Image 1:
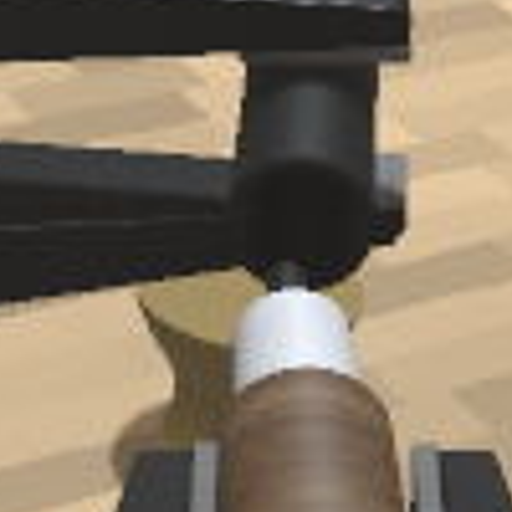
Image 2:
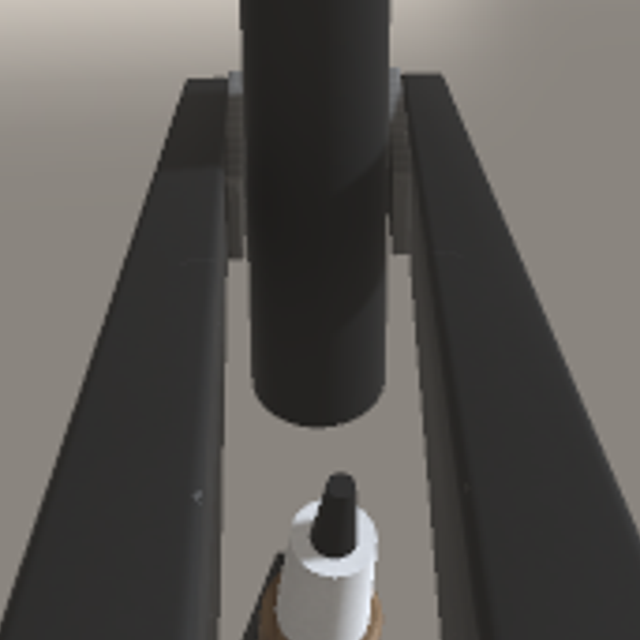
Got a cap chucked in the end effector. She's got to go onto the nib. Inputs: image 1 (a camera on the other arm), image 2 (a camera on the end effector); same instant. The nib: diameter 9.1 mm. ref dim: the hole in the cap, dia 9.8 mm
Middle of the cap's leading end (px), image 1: [300, 227]
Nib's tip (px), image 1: [286, 279]
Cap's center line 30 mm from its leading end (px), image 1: [311, 78]
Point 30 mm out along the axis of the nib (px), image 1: [266, 84]
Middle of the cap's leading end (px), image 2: [318, 378]
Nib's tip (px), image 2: [341, 485]
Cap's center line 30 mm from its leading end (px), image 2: [316, 103]
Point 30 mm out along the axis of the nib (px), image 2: [376, 254]
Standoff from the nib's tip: 12.3 mm
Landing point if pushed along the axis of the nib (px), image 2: [306, 467]
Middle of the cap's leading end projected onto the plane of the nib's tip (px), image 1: [310, 314]

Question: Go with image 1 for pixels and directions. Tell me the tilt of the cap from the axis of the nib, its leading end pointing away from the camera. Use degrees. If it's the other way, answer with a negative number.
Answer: -6

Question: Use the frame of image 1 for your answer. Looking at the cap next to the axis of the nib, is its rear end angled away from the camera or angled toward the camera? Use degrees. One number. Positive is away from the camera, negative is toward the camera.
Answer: +6

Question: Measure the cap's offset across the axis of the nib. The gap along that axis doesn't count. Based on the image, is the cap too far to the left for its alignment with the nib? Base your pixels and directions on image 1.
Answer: No

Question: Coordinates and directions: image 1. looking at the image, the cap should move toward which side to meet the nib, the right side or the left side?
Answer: the left side

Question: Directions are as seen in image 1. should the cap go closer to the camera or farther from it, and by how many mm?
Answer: closer to the camera, 3.3 mm

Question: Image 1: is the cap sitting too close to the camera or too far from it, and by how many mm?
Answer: too far from the camera, 3.3 mm

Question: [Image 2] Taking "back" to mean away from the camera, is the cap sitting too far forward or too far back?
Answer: too far back
